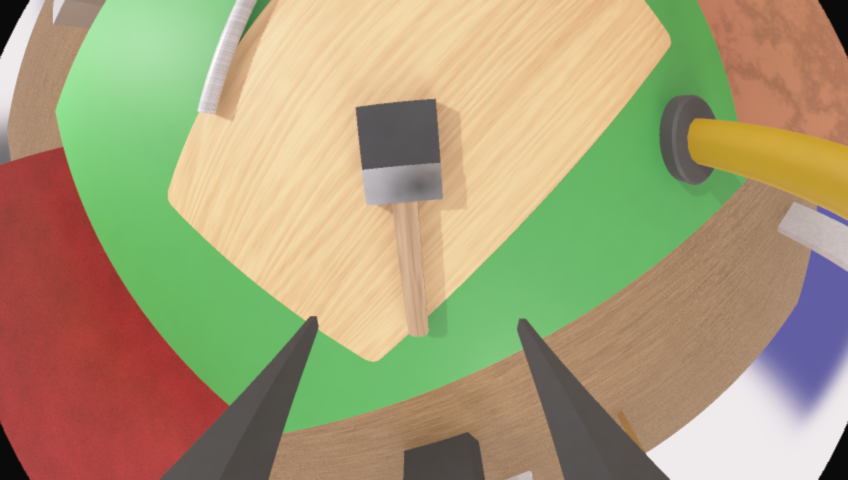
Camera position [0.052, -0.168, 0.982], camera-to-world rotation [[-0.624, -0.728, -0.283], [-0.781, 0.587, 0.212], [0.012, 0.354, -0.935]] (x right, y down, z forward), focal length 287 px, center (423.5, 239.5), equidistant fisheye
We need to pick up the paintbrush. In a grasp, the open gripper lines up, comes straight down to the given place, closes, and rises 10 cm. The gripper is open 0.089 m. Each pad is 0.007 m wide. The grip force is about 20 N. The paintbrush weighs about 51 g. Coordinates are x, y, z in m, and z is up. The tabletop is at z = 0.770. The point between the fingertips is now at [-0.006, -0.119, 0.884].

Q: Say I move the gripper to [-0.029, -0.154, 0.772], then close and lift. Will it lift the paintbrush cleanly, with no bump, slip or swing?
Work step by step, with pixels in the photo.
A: Open fingertips: [414, 230] and [524, 232]
Their height above the table: 0.002 m
Way in: a finger hits the paintbrush at [414, 237].
Answer: No
